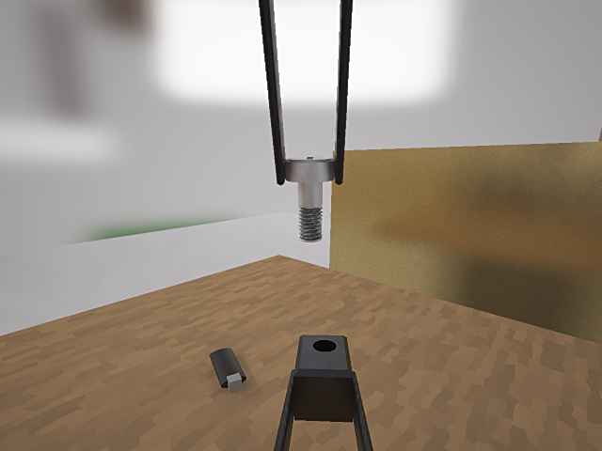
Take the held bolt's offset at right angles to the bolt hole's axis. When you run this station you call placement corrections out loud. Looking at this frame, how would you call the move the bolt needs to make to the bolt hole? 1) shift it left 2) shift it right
2
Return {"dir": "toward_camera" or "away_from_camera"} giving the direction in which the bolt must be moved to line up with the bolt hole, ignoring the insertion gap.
{"dir": "away_from_camera"}
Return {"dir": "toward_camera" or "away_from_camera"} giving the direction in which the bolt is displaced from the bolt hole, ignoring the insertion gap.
{"dir": "toward_camera"}
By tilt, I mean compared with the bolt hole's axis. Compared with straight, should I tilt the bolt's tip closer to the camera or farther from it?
Closer to the camera.
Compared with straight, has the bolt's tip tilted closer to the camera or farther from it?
Farther from the camera.
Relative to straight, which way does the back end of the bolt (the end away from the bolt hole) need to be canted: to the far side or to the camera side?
Far side
